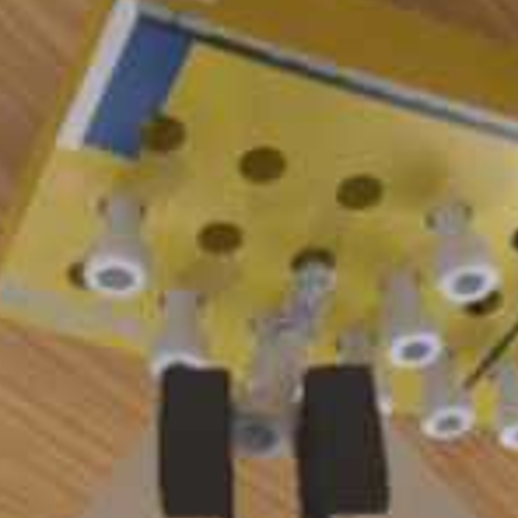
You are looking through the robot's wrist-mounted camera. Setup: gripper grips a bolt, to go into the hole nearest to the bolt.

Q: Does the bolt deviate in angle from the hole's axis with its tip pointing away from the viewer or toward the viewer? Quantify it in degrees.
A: 10° away

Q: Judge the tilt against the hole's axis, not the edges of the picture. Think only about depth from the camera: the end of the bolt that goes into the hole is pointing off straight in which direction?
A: Away from the camera

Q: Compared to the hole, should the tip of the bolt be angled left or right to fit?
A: Left.

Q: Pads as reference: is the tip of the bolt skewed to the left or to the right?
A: right
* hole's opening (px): (313, 263)
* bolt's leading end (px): (316, 275)
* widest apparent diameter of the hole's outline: 46 px
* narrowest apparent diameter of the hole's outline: 31 px
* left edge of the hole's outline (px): (290, 266)
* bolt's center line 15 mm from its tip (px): (284, 366)
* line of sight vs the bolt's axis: 39°
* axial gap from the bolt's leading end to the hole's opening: 1.6 mm
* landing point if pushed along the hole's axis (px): (314, 265)
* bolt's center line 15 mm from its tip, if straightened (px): (329, 383)
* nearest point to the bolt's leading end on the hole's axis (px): (314, 273)
